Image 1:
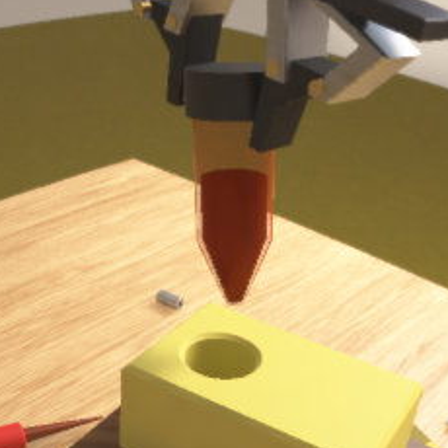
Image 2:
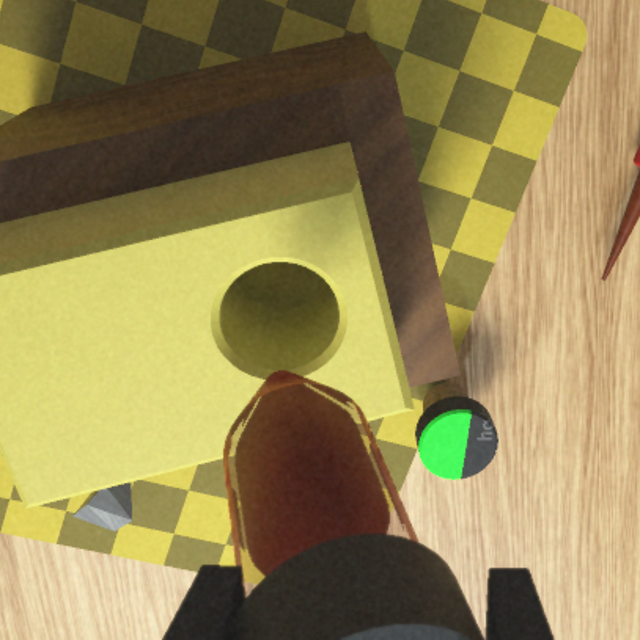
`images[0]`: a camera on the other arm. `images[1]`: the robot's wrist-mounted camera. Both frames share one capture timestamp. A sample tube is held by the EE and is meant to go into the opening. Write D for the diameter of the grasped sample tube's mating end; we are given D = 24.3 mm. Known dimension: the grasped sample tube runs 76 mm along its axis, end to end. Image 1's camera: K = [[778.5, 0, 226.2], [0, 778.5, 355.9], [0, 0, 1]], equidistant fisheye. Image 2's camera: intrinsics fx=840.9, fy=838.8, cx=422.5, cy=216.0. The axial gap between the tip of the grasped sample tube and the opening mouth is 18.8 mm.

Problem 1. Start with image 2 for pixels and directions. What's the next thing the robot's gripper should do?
Swing the sample tube's rear end 9 degrees left, pivoting on its tip. Shift the sample tube 1 mm left and 5 mm closer to the camera. Then push it straight in.
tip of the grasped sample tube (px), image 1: [234, 301]
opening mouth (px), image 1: [220, 354]
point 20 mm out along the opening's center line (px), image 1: [226, 303]
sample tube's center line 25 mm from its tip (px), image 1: [234, 229]
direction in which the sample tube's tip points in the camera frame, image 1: [0.01, 0.89, 0.47]
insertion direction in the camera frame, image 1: [-0.10, 0.82, 0.56]
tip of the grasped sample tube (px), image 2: [280, 384]
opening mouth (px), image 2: [279, 320]
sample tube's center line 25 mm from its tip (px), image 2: [301, 460]
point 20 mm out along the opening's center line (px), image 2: [276, 365]
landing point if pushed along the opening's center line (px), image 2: [283, 340]
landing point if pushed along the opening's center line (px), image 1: [229, 349]

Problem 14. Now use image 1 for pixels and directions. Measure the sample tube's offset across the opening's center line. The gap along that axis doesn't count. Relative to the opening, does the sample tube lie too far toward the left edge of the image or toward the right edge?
It lies too far toward the right edge.

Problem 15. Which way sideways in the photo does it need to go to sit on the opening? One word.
left
